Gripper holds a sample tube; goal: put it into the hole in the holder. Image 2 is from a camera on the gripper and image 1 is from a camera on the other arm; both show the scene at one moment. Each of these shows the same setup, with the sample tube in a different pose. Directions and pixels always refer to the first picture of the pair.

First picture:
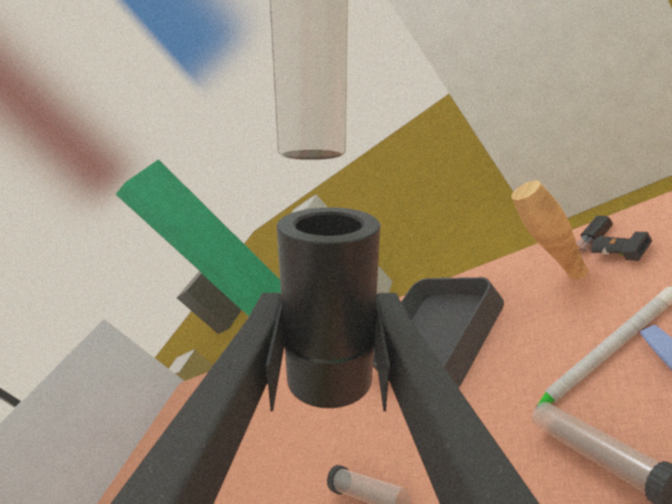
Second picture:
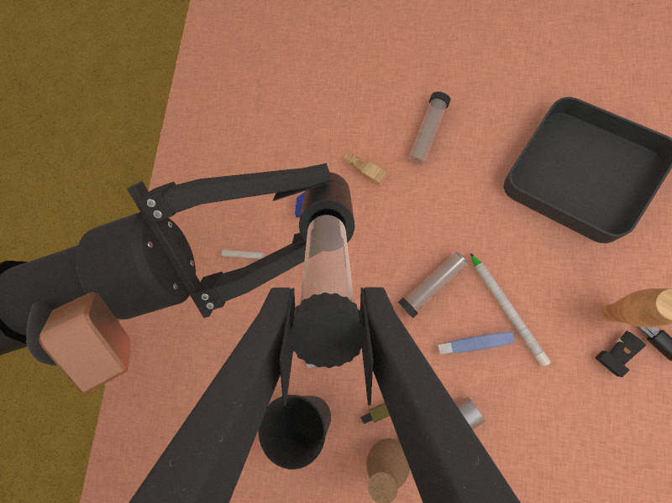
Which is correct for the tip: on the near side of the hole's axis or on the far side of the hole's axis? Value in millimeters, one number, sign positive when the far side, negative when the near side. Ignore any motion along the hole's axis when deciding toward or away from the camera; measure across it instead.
2.0
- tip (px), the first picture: [311, 154]
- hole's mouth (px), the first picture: [328, 222]
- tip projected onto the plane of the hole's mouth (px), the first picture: [313, 220]
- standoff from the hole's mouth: 20.9 mm

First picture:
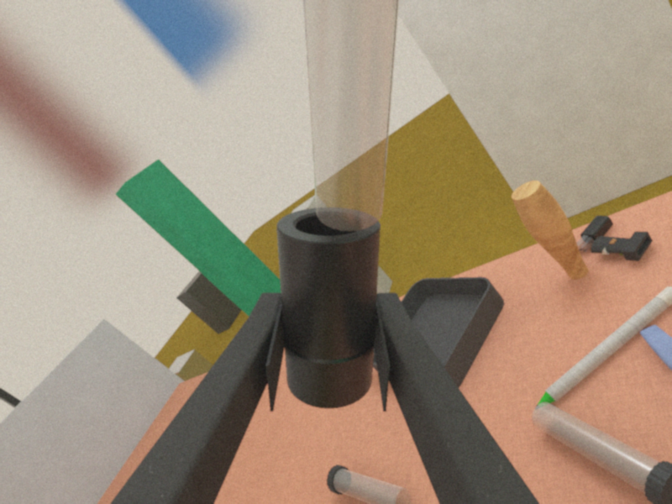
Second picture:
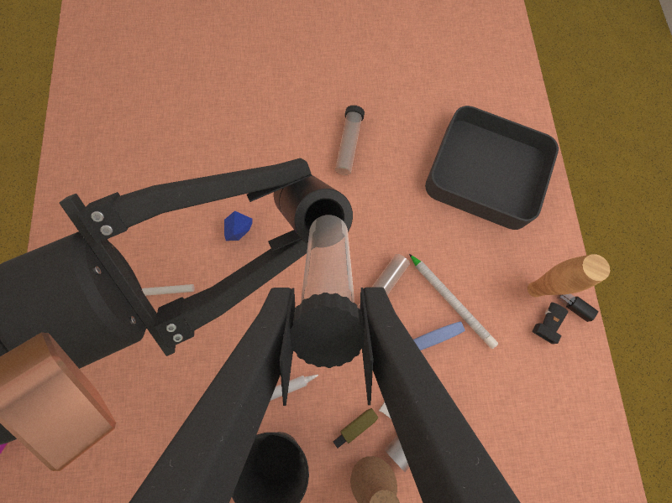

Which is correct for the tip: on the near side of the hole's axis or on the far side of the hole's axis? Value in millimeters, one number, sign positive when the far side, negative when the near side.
-1.0
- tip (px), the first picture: [349, 212]
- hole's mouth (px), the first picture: [328, 222]
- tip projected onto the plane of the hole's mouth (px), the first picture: [348, 223]
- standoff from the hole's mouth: 3.8 mm

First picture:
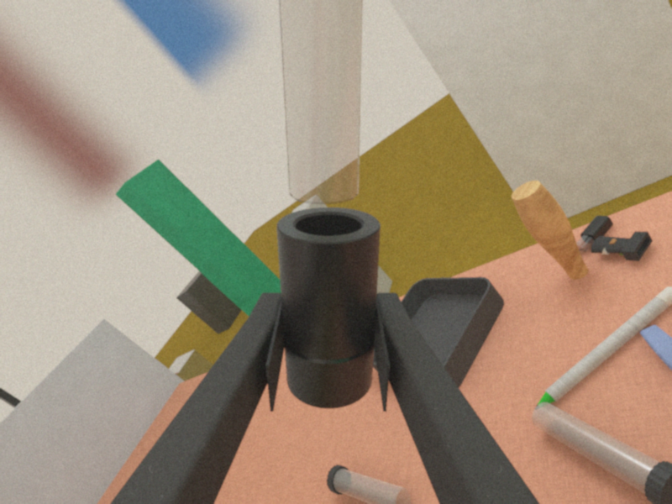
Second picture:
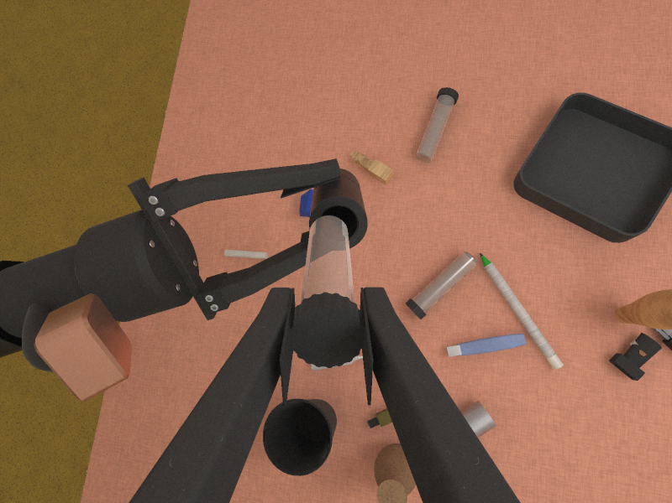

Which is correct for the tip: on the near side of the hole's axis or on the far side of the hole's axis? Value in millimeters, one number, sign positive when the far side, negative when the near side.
-5.1
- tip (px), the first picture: [323, 195]
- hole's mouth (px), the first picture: [328, 222]
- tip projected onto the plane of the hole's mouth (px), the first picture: [324, 228]
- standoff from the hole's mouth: 10.4 mm

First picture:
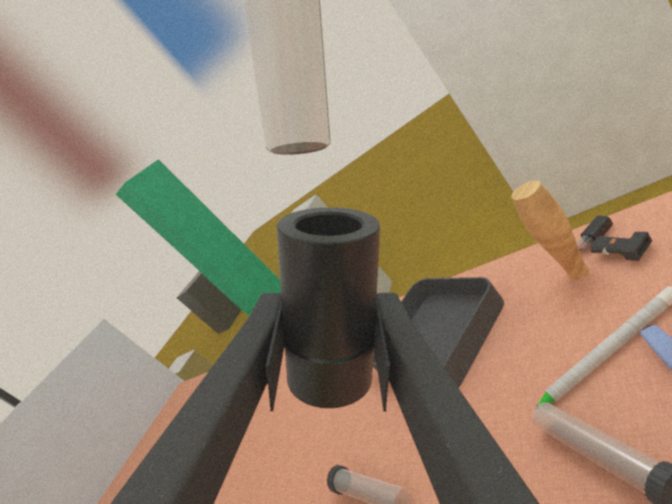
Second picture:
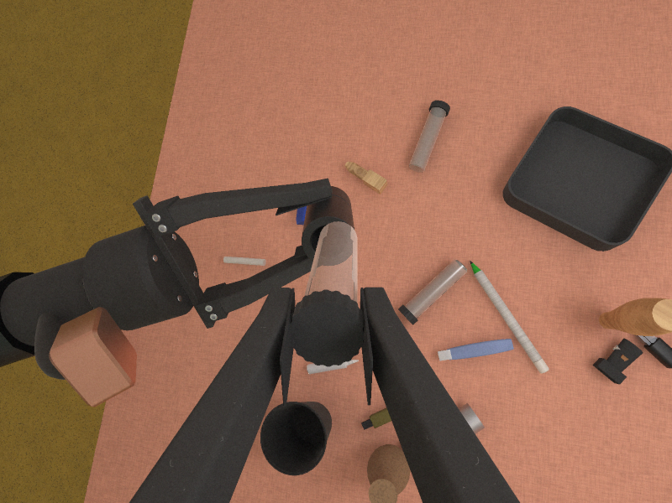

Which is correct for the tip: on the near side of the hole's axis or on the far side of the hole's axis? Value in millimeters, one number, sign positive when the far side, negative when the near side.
9.3
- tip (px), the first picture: [298, 148]
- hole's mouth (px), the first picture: [328, 222]
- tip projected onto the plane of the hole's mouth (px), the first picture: [301, 213]
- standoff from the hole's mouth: 21.6 mm
